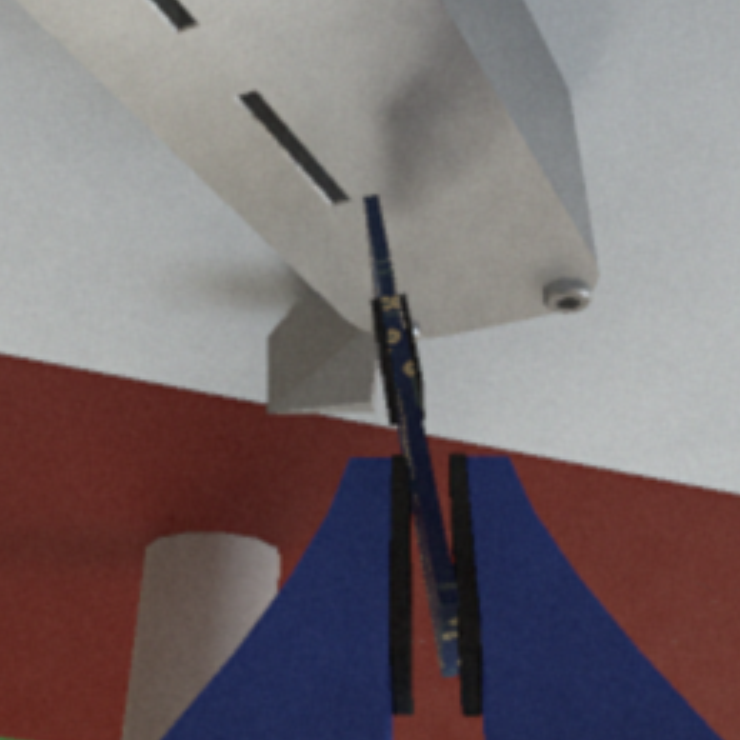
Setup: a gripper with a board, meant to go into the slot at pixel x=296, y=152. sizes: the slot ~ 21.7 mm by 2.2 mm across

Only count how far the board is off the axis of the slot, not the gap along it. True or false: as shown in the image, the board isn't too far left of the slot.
True

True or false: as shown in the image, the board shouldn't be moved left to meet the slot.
False

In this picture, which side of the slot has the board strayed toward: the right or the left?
It has strayed toward the right.

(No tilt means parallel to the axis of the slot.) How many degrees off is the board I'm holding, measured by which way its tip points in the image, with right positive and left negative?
-8°

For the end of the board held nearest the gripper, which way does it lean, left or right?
right

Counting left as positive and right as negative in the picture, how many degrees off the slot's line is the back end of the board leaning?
-8°

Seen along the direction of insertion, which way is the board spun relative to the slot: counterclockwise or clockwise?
It's spun clockwise.

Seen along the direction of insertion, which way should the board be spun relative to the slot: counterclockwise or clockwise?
It should be spun counterclockwise.

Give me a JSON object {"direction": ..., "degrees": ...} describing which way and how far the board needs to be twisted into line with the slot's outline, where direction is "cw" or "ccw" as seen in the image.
{"direction": "ccw", "degrees": 22}

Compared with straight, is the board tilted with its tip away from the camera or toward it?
It's tilted with its tip away from the camera.

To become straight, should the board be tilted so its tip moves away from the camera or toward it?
It should be tilted so its tip moves toward the camera.

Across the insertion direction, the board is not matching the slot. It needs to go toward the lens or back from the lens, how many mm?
Toward the lens, 7.3 mm.

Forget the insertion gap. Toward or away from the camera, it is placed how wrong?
Too far away from the camera

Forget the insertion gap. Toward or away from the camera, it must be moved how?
Toward the camera
